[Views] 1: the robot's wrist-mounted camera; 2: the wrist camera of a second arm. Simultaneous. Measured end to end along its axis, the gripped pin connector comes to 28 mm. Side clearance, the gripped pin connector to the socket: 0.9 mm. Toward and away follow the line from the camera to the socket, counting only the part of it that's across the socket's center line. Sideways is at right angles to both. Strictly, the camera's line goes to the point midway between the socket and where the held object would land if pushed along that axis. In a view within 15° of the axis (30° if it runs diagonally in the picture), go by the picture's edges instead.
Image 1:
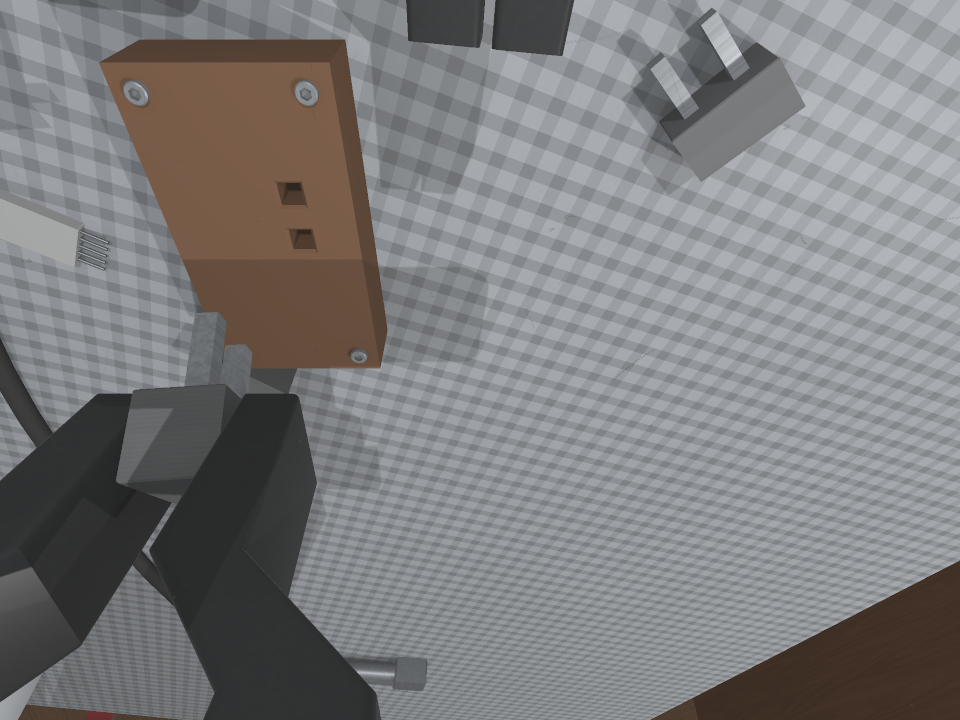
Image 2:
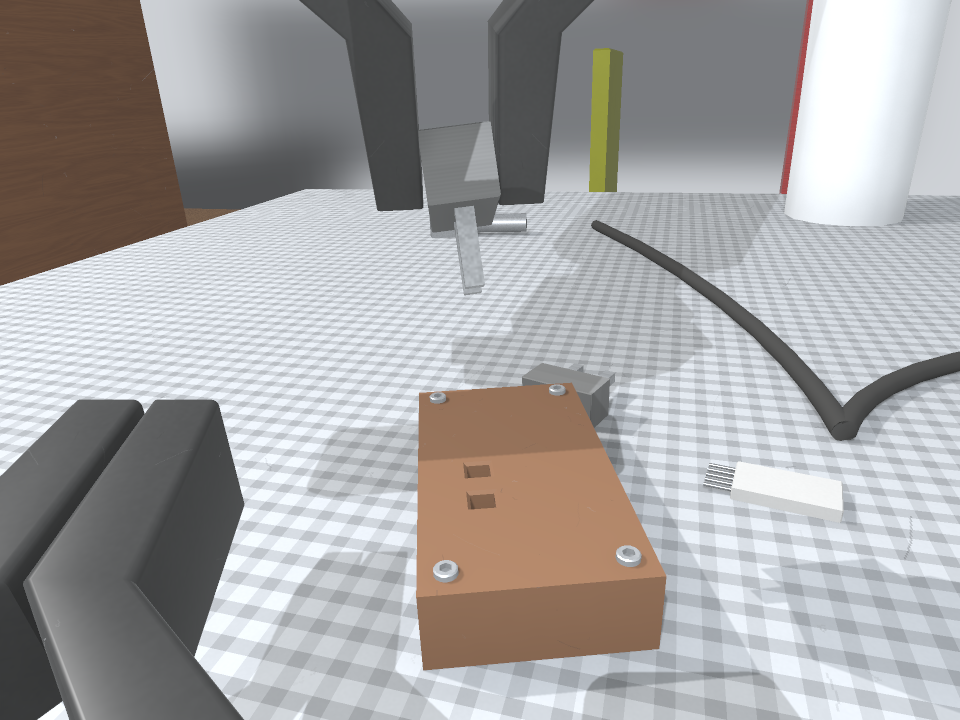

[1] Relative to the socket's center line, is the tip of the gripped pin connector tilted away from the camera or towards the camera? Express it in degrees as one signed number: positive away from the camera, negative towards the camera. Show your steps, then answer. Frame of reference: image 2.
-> If it were straight, the gripped pin connector would be seen about 73° from end-on
It's seen about 96° from end-on
Its tail end leans 96 - 73 = 23° away from the camera, so its tip points towards the camera
So: -23
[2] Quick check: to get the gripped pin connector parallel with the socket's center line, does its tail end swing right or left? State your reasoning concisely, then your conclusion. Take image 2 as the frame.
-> Tip at (473, 290)
20 mm back along its center line: (459, 188)
If it were straight, that would be at (469, 185)
The difference has a component of 10.7 px left
At about 5.3 px/mm, that's 10.7 / 5.3 = 2.0 mm
Its tail end leans asin(2.0 / 20) = 6° that way, so its tip points right
So: right
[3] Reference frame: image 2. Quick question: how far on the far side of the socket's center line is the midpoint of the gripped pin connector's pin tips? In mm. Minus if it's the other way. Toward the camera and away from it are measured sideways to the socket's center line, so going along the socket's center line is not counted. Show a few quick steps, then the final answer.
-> Image 2: tip at (473, 290), socket at (480, 483)
Image 1: tip at (225, 334), socket at (295, 218)
Let g be the gap along the axis, d the offset away from image 2's camera, and s the offset to the right in image 2
s ≈ 0.2 mm
In image 2 it looks 37.0 mm out along the axis: 0.83 g + 0.56 d = 37.0
In image 1 it looks -1.8 mm across the axis (right is positive): 0.51 d - 0.86 s = -1.8
Solving: g = 46.7 mm, d = -3.2 mm
So: -3.2
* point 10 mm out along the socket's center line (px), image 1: (285, 240)
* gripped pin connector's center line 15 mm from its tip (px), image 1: (215, 416)
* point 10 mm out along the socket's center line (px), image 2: (479, 445)
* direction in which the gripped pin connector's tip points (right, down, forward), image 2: [0.14, 0.99, 0.01]
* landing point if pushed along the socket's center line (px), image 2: (481, 491)
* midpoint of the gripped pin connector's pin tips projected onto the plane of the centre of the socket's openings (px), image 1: (292, 206)
